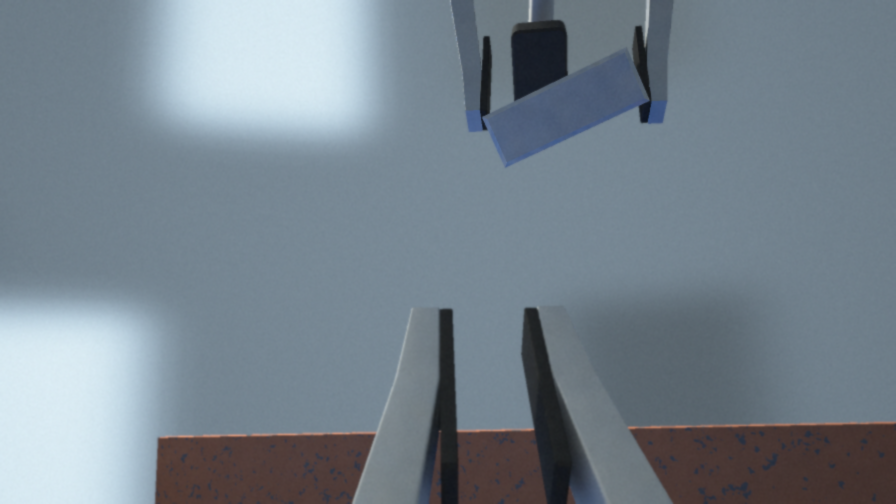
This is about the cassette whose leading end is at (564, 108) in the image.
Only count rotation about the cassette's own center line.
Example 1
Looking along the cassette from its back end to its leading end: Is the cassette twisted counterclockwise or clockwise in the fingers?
Clockwise
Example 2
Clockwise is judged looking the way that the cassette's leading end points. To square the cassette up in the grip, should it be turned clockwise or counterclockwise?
Counterclockwise
